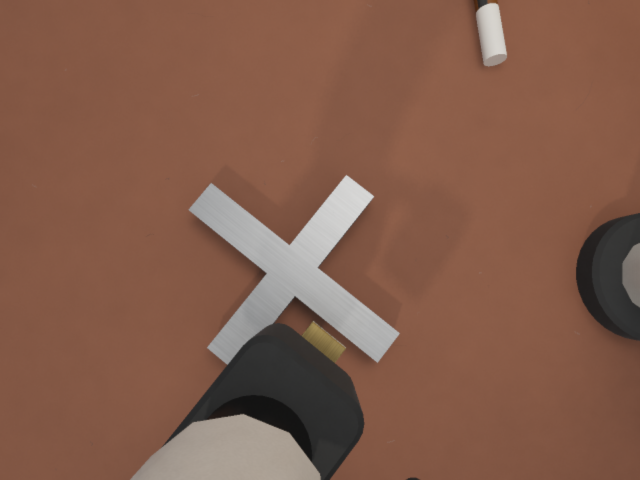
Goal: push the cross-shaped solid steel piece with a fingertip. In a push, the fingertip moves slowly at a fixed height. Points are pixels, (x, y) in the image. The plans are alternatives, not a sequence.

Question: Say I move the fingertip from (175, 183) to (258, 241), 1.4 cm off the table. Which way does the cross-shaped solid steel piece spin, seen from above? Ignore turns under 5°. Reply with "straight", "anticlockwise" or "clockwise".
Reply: straight

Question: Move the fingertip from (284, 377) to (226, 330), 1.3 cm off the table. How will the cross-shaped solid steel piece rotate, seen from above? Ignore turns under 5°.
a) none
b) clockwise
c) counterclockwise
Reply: b

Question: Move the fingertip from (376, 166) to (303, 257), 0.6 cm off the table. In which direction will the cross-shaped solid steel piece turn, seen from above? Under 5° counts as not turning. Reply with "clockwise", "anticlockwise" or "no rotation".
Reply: no rotation
